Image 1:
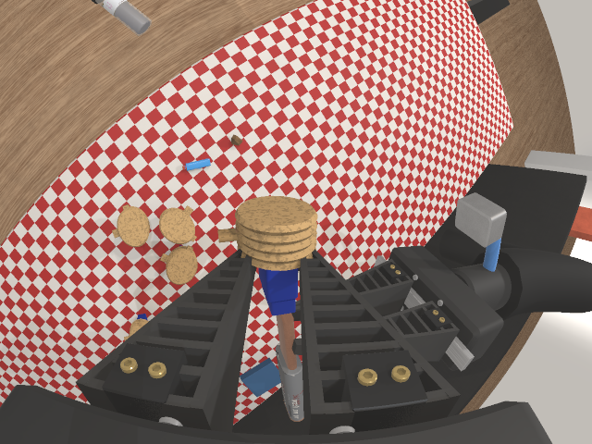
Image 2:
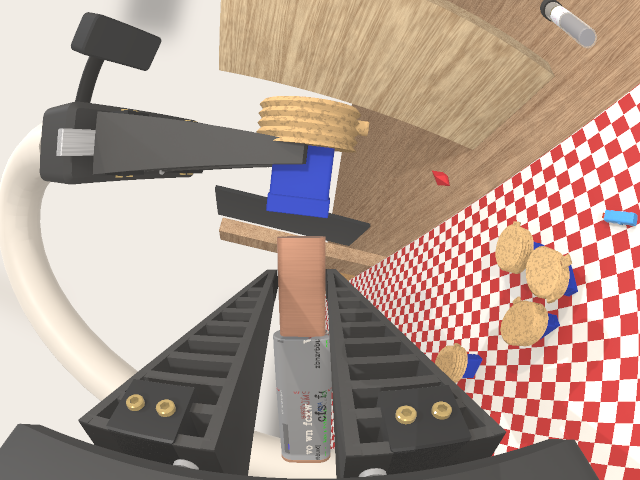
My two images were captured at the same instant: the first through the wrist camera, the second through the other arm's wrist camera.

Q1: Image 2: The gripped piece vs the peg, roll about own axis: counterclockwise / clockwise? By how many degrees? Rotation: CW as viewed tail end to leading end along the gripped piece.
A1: 2.3° clockwise
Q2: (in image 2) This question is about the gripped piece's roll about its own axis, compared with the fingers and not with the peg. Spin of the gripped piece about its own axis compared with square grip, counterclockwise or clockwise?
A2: counterclockwise
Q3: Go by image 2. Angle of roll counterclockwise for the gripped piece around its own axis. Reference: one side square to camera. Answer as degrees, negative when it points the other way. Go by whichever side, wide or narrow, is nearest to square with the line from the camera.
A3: -4.7
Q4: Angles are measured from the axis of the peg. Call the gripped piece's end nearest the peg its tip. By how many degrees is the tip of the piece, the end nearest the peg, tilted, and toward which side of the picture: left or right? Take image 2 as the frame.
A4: 6.9° to the left
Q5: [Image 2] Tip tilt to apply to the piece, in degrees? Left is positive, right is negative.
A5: -6.9°
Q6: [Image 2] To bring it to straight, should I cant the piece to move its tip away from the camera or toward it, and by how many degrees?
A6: Tip toward the camera, 5.9°
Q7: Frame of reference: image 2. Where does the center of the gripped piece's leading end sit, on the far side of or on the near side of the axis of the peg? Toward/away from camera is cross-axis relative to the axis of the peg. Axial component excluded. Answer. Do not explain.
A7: far side
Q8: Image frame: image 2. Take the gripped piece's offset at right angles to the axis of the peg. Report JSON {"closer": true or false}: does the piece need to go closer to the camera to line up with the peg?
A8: {"closer": true}
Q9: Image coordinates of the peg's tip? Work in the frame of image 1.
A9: (283, 309)
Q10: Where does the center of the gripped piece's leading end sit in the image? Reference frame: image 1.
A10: (277, 298)
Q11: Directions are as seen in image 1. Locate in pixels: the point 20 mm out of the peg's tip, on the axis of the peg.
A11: (281, 285)
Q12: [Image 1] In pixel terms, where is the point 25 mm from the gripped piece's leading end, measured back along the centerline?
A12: (276, 260)
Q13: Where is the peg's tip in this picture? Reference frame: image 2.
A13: (301, 237)
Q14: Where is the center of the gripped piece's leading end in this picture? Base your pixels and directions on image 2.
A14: (297, 212)
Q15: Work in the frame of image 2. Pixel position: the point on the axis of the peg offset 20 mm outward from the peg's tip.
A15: (300, 196)
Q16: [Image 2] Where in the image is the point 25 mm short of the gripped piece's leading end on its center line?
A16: (303, 162)
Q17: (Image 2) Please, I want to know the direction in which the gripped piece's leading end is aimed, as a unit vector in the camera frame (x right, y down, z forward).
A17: [-0.12, 0.96, 0.23]
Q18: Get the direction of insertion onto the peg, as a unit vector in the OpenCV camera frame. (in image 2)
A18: [0.01, 0.99, 0.14]
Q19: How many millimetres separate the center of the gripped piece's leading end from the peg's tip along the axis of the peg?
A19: 11.8 mm
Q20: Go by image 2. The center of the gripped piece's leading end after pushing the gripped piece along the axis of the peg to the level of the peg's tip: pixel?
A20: (298, 236)
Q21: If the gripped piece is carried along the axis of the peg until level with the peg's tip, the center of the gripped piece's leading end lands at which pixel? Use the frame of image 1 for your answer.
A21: (279, 312)
